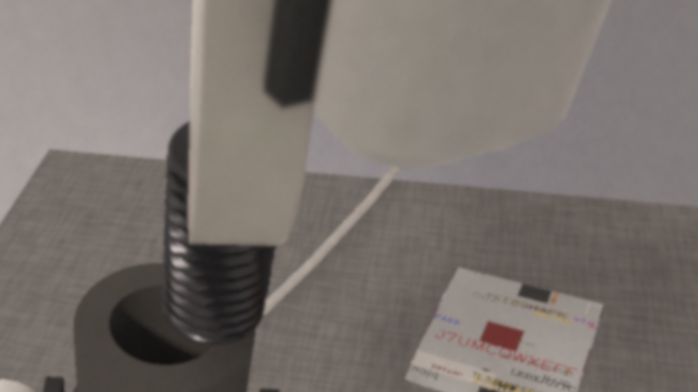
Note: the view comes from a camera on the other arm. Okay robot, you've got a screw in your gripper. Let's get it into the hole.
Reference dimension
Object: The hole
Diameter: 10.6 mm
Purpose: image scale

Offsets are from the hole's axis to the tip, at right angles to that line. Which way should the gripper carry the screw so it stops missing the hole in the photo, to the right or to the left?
It should carry it to the left.
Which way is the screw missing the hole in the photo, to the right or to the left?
It's missing it to the right.
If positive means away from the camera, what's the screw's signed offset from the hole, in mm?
+2.0 mm
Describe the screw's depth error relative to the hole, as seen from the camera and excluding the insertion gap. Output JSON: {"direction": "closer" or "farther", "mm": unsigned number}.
{"direction": "farther", "mm": 2.0}
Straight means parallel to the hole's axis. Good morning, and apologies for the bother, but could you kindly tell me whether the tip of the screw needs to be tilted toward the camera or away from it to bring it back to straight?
Toward
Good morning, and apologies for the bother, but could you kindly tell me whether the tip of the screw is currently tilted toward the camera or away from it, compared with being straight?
Away
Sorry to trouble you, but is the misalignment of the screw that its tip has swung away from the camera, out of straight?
Yes
